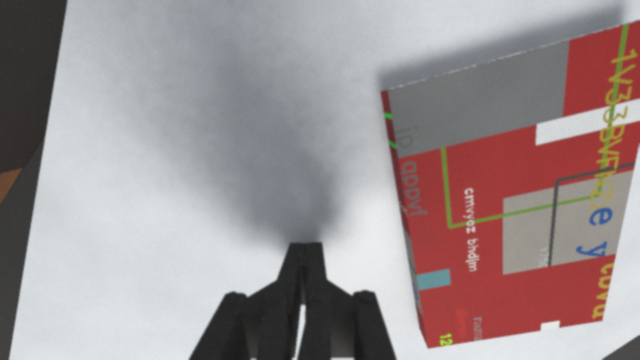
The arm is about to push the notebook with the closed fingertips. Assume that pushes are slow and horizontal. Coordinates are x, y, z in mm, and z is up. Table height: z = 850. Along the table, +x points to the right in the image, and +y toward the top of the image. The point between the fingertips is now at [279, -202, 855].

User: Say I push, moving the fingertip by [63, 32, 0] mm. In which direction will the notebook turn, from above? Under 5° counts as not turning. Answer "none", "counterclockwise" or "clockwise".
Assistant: clockwise
